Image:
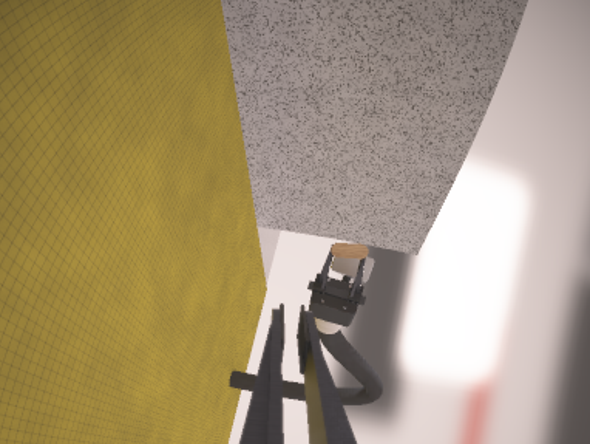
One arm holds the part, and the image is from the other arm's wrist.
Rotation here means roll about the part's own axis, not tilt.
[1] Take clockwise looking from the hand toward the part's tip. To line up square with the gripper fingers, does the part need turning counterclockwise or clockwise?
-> Counterclockwise
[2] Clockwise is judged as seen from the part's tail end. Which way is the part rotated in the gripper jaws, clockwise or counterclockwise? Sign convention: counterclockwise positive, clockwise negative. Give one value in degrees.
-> -13
